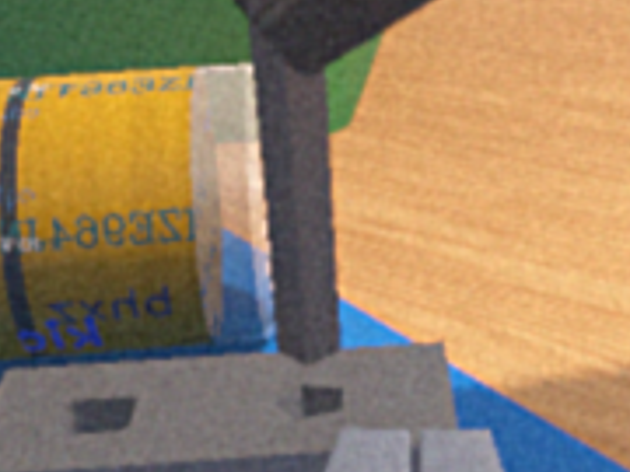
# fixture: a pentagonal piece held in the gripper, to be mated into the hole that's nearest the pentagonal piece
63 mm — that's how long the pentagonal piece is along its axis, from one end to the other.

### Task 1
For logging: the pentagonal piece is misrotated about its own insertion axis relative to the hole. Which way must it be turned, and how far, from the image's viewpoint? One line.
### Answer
clockwise 14 degrees

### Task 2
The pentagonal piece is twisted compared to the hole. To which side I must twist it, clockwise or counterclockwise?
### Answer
Clockwise

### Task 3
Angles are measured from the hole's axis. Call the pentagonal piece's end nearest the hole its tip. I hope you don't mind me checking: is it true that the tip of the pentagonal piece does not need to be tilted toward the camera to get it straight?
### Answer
No

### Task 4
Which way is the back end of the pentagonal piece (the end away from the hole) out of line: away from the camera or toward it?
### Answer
Toward it

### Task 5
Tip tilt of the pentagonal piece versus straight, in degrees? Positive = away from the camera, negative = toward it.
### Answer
+13°
